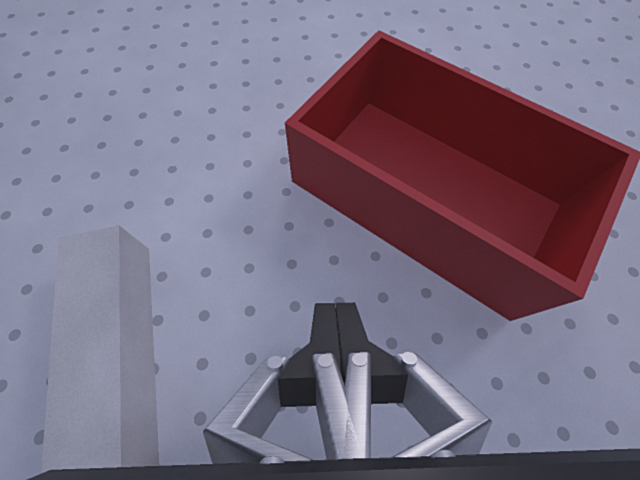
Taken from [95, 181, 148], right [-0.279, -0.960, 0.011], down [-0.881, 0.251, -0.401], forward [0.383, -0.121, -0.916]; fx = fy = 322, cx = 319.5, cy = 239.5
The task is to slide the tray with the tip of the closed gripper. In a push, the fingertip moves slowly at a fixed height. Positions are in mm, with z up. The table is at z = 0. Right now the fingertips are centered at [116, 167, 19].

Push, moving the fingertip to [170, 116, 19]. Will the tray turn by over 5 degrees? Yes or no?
Yes

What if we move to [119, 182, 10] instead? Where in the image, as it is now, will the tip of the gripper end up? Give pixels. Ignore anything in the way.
[297, 322]

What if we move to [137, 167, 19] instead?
[320, 267]

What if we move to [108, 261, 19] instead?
[86, 411]

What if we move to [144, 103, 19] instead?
[451, 217]
